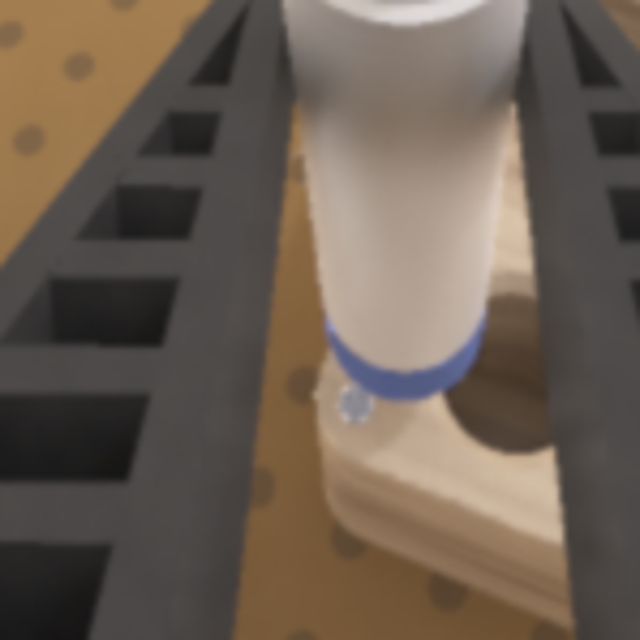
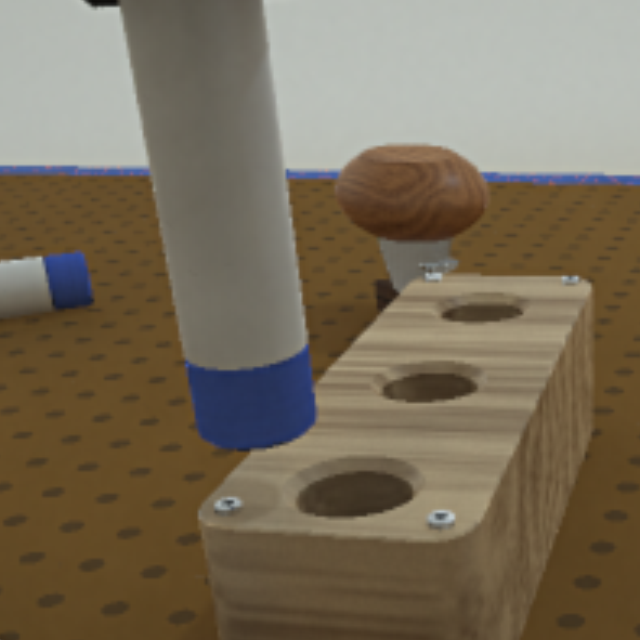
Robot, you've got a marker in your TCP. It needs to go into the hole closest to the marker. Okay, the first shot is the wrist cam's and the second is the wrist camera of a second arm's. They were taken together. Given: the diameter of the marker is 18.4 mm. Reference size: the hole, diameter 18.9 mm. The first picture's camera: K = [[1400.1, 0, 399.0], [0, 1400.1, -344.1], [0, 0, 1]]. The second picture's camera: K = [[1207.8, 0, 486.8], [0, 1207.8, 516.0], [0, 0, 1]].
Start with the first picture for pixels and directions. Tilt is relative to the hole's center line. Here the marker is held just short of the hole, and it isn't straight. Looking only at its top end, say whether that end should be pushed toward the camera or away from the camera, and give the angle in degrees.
Away from the camera, 2°
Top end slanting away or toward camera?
toward
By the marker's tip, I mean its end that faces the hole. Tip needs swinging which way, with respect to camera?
Toward the camera.
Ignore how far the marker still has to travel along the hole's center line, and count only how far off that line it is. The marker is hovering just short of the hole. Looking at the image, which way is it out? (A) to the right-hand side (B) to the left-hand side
B
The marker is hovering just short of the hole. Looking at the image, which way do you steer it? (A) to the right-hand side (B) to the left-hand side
A
